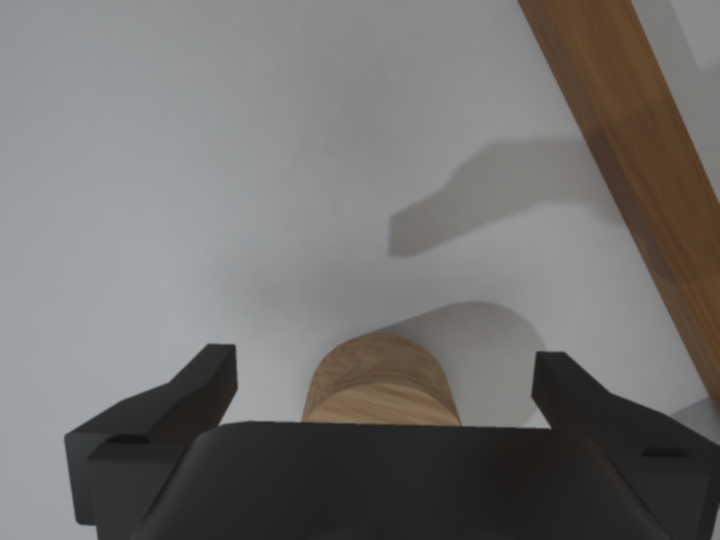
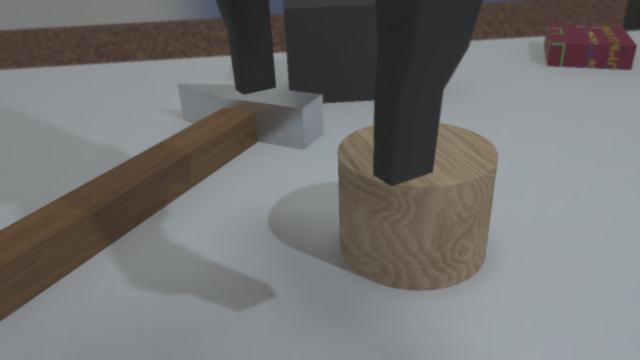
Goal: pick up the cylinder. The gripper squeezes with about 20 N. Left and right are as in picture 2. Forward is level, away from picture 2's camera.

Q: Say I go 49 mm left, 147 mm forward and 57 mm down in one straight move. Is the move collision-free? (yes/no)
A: no
